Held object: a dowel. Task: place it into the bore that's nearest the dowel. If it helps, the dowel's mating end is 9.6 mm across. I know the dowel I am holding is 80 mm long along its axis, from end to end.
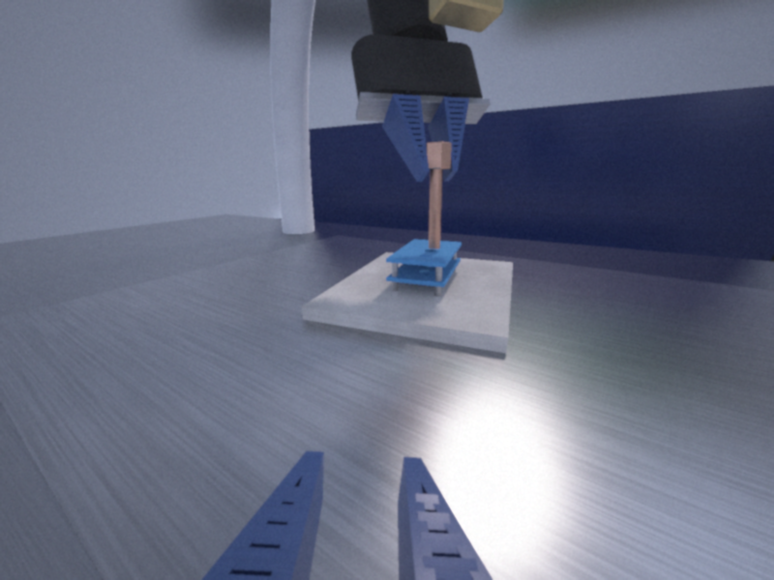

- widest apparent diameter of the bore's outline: 12 px
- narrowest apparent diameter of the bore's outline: 3 px
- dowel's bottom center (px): (434, 247)
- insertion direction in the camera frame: [0.01, 0.94, 0.35]
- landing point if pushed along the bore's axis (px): (434, 251)
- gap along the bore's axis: 2.6 mm
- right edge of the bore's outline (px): (436, 250)
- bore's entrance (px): (430, 250)
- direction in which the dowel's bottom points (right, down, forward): [0.02, 0.95, 0.31]
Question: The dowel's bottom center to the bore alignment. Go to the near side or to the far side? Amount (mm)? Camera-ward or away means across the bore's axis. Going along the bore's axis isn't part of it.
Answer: Unclear from this view: probably between 5.0 mm to the near side and 11.0 mm to the far side. I'd look again from closer, or from another side.
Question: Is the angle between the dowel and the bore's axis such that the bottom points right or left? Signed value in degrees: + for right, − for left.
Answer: 1
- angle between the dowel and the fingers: 29°
